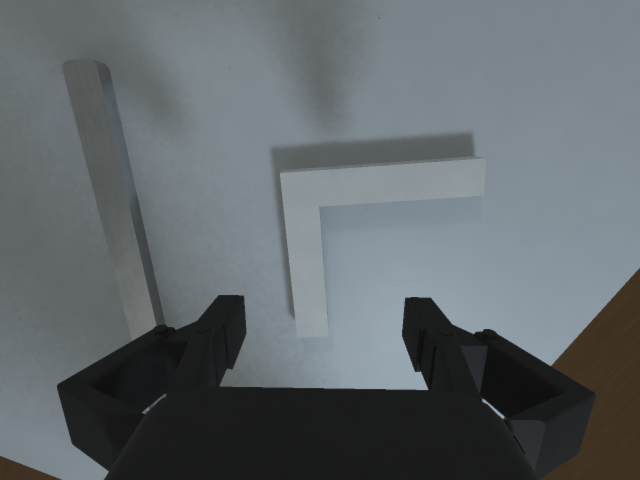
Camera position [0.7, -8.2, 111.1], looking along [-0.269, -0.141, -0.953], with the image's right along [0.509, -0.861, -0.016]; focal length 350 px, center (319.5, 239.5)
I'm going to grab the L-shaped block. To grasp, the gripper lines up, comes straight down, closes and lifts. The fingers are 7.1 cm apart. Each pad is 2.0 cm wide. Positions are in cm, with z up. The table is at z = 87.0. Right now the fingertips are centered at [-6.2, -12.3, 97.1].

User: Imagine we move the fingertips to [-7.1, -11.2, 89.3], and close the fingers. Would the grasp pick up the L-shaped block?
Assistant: No

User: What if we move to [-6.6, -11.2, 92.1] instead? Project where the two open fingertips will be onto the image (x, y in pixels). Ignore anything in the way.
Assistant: [245, 268] and [367, 269]

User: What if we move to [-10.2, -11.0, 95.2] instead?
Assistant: [197, 343] and [331, 345]
